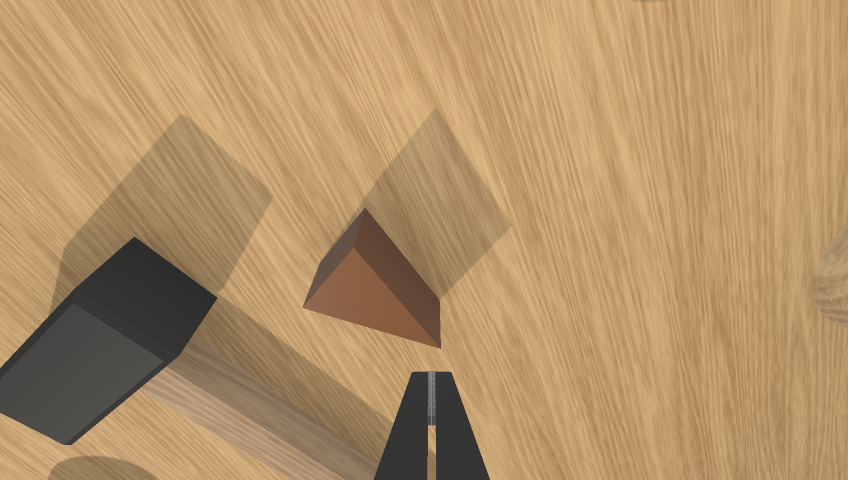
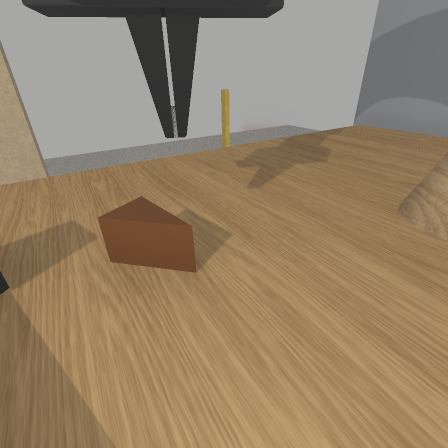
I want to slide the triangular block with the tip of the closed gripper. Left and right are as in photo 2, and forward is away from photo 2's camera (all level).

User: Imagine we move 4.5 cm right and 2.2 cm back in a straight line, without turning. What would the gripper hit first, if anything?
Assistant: Nothing
